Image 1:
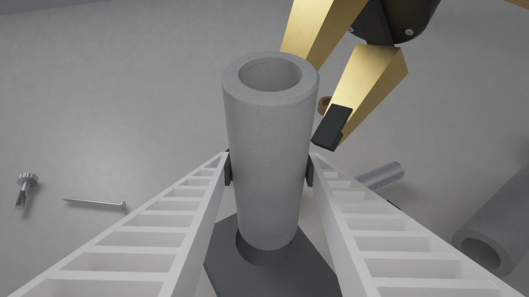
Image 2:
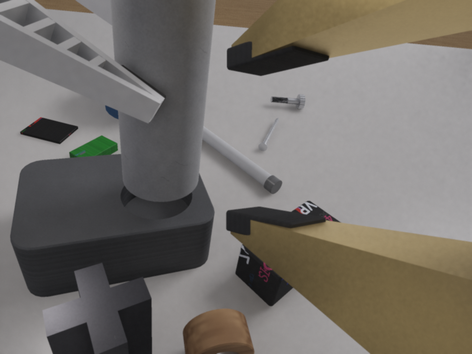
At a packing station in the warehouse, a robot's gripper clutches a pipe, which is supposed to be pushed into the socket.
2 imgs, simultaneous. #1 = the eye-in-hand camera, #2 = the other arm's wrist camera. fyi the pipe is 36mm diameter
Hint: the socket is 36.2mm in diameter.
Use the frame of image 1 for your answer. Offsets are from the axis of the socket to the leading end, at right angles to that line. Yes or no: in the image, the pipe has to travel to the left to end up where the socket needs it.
Yes
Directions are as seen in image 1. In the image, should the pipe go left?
Yes
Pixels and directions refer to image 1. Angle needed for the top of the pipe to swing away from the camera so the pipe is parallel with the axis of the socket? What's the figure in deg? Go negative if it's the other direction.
0
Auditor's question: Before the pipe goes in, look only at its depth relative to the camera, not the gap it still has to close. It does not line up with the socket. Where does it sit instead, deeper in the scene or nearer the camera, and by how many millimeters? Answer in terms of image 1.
Deeper in the scene, 3.0 mm
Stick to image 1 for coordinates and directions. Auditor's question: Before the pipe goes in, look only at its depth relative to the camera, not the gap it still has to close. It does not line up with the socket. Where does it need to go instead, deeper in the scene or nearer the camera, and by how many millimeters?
Nearer the camera, 3.0 mm
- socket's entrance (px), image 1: (263, 238)
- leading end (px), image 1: (267, 222)
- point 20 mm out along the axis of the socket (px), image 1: (263, 222)
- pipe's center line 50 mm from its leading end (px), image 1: (268, 169)
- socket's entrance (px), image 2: (157, 194)
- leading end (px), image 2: (161, 176)
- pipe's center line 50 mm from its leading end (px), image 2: (162, 79)
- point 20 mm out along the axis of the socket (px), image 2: (157, 163)
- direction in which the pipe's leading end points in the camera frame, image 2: [-0.14, 0.78, 0.61]
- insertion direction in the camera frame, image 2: [-0.14, 0.78, 0.61]
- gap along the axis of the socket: 0.0145 m
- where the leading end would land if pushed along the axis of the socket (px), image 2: (161, 198)
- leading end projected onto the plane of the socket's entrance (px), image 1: (267, 234)
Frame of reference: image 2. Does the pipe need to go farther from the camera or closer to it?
Farther from the camera, by 3.4 mm.
